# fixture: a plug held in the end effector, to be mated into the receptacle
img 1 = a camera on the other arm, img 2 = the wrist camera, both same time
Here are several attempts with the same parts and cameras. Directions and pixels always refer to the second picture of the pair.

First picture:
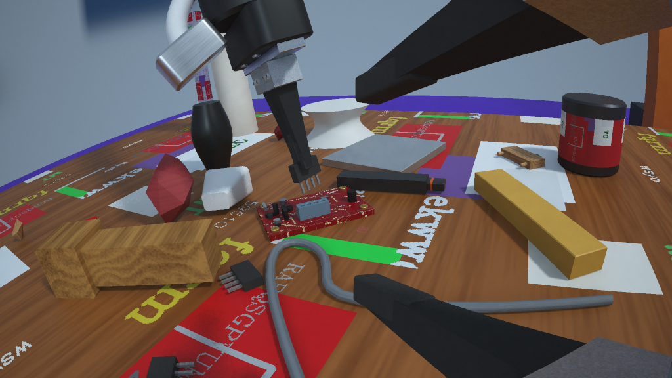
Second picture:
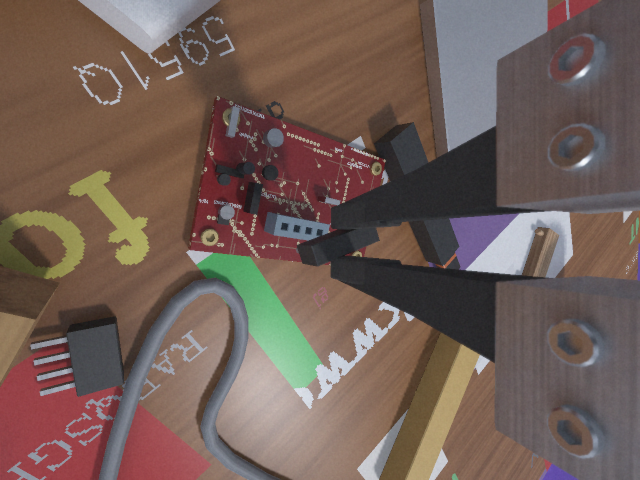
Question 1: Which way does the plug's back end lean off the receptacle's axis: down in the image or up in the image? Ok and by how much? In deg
8° up
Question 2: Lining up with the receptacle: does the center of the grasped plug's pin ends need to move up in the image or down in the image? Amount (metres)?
0.0027 m up
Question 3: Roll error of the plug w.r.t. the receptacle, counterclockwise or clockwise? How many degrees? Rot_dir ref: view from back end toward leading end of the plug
28° counterclockwise
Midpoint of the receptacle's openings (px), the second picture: (303, 229)
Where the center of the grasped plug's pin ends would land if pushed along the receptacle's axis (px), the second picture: (301, 236)

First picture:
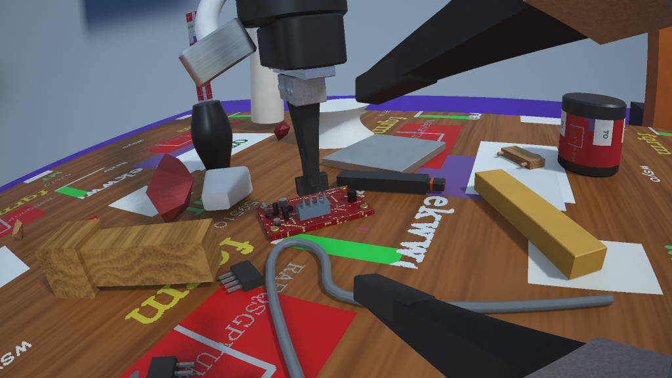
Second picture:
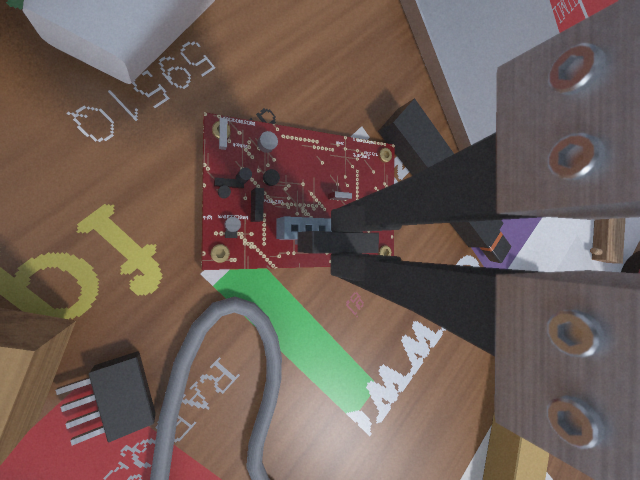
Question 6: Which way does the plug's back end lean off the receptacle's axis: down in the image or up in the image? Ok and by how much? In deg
0°
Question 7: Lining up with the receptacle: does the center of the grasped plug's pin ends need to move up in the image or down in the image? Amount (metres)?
0.0048 m up
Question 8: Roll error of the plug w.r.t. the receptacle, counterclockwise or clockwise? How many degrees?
0°
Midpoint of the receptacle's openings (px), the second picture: (315, 228)
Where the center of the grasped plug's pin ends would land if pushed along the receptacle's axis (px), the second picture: (316, 242)
